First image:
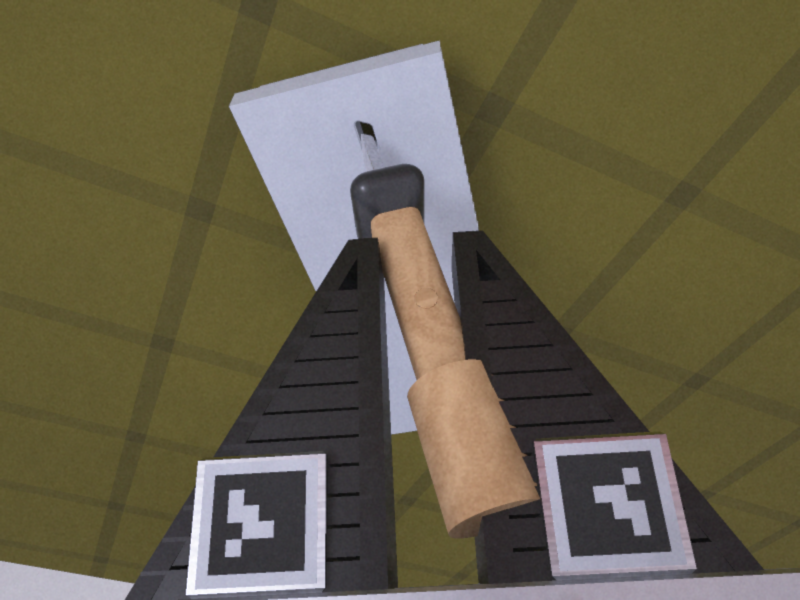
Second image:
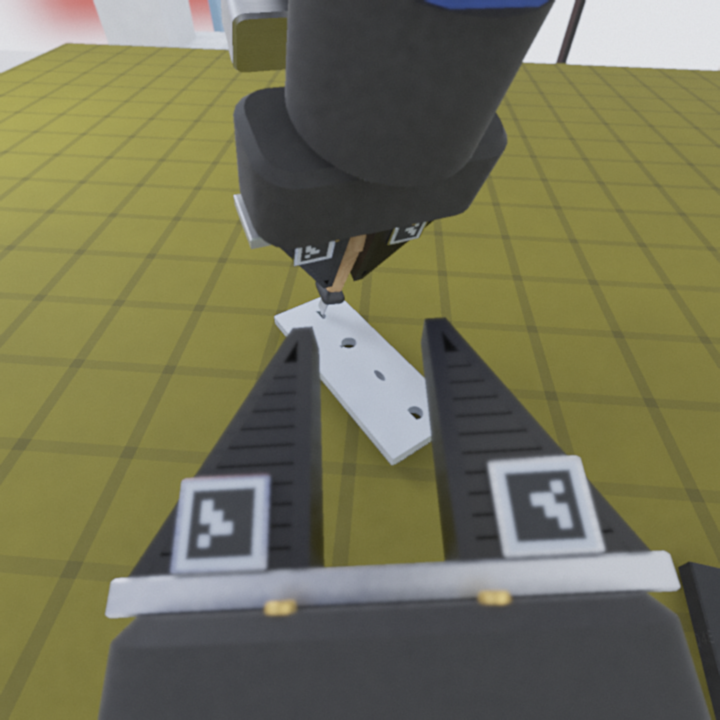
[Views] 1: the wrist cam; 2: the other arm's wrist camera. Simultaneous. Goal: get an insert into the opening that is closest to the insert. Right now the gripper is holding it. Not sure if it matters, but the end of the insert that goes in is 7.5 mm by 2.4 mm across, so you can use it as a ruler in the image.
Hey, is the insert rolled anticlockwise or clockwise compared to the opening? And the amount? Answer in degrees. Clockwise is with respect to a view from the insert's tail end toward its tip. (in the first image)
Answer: 11° clockwise

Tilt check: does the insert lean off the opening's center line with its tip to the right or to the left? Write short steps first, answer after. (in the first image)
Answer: Tip at (367, 146)
50 mm back along its center line: (444, 366)
If it were straight, that would be at (354, 327)
The difference has a component of 97.4 px to the right
At about 6.87 px/mm, that's 97.4 / 6.87 = 14.2 mm
Its tail end leans asin(14.2 / 50) = 16° that way, so its tip points to the left
=> Left

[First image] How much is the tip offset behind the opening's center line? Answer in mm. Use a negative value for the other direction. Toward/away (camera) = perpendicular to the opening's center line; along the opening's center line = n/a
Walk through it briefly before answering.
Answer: The first image: tip at (367, 146), opening at (368, 139)
The second image: tip at (321, 309), opening at (321, 314)
Let g be the gap along the axis, d the offset away from the first image's camera, and s the offset to the right in the first image
s ≈ 0.1 mm
In the first image it looks 1.4 mm out along the axis: 0.47 g + 0.88 d = 1.4
In the second image it looks 2.4 mm out along the axis: 0.75 g - 0.65 d + 0.1 s = 2.4
Solving: g = 3.1 mm, d = -0.1 mm
=> -0.1

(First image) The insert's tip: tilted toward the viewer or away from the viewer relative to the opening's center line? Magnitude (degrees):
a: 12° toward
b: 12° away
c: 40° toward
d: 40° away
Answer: a
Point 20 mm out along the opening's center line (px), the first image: (363, 194)
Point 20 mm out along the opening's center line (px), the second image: (320, 286)
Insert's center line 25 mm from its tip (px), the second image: (334, 280)
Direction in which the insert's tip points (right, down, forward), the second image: [-0.34, 0.52, 0.78]
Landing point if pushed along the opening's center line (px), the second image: (321, 314)
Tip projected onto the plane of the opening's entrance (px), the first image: (368, 139)
